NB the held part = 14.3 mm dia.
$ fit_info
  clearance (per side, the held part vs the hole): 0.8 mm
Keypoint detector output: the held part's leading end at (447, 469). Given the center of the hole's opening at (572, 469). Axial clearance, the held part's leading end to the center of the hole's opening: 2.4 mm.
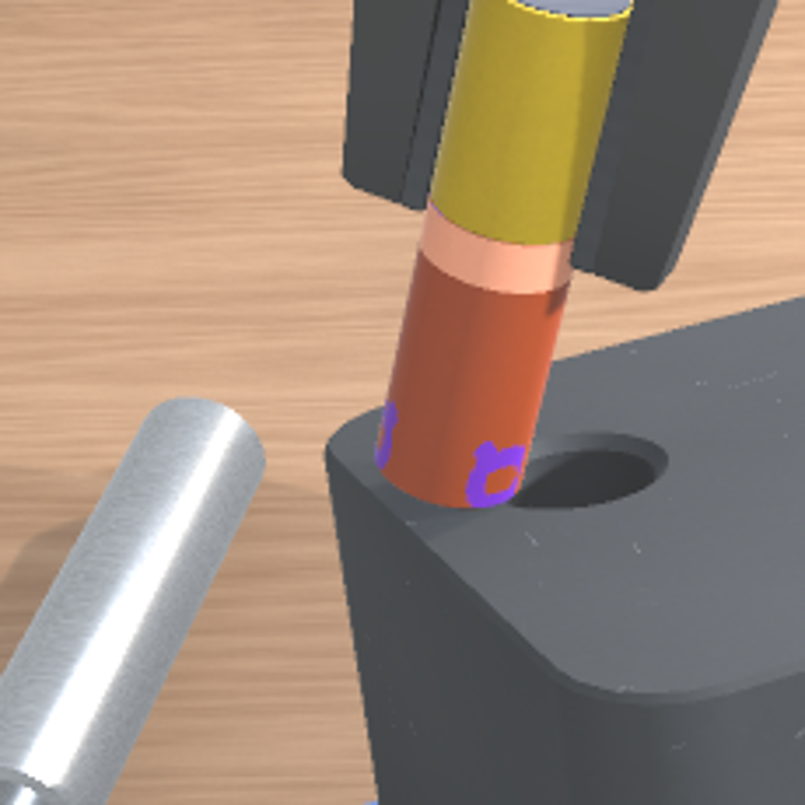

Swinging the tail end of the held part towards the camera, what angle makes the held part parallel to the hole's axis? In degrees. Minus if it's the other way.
-10
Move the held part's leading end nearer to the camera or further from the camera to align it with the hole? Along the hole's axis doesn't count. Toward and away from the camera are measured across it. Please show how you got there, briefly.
Leading end at (447, 469), hole at (572, 469)
Gap along the axis ≈ 2.4 mm
Pushed straight in, it lands at (450, 492)
Its miss has a component of 7.0 px nearer to the camera
Scale that way ≈ 4.03 px/mm
Offset = 7.0 / 4.03 = 1.7 mm
Answer: further
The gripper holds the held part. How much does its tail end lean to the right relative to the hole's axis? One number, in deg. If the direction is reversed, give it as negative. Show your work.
Leading end at (447, 469)
30 mm back along its center line: (511, 191)
If it were straight, that would be at (405, 168)
The difference has a component of 102.3 px to the right
At about 11.05 px/mm, that's 102.3 / 11.05 = 9.3 mm
Its tail end leans asin(9.3 / 30) = 18° that way, so its leading end points to the left
Answer: 18
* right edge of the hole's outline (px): (654, 459)
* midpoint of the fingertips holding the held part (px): (504, 231)
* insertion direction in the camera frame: [0.14, 0.93, 0.34]
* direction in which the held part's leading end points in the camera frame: [-0.17, 0.85, 0.50]
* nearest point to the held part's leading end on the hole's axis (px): (569, 446)
